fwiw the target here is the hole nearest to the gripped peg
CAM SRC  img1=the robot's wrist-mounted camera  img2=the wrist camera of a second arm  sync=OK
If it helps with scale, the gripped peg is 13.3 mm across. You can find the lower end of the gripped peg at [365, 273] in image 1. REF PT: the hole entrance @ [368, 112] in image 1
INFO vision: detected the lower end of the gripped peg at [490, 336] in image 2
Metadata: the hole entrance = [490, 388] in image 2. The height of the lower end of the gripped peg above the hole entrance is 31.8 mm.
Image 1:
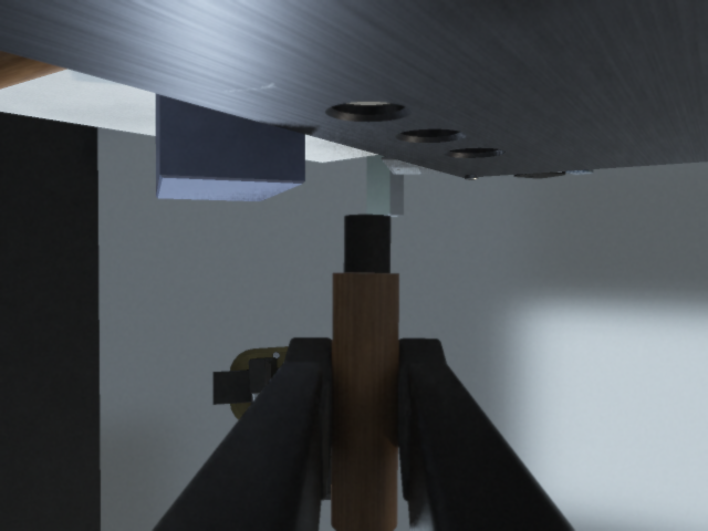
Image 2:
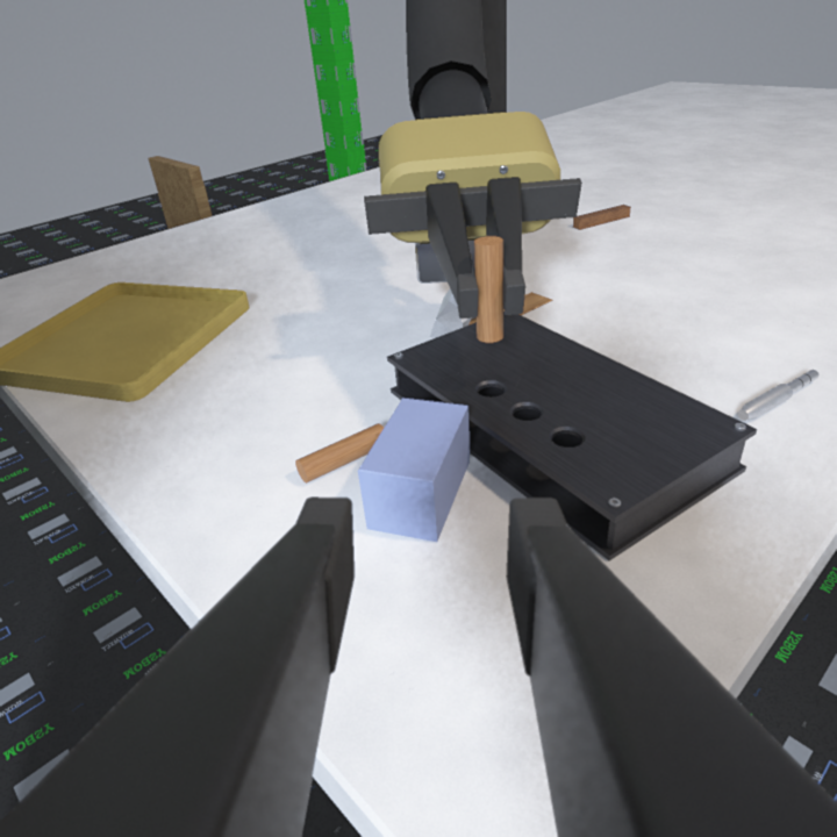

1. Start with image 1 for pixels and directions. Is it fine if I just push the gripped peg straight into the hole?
Yes. It's lined up and straight, so push it straight in.
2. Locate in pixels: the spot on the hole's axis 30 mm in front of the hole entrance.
[367, 264]
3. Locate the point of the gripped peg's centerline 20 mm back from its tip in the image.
[365, 373]
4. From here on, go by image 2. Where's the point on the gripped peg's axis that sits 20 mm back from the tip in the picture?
[489, 299]
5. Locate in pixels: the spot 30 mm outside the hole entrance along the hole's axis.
[490, 339]
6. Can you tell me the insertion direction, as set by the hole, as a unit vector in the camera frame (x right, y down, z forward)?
[0.07, 0.82, 0.57]
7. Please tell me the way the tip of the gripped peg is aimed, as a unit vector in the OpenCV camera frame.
[0.07, 0.84, 0.54]
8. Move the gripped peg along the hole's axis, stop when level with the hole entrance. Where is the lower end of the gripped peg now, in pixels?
[490, 389]
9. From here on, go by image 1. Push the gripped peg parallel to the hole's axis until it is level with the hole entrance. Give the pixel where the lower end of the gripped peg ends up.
[366, 112]
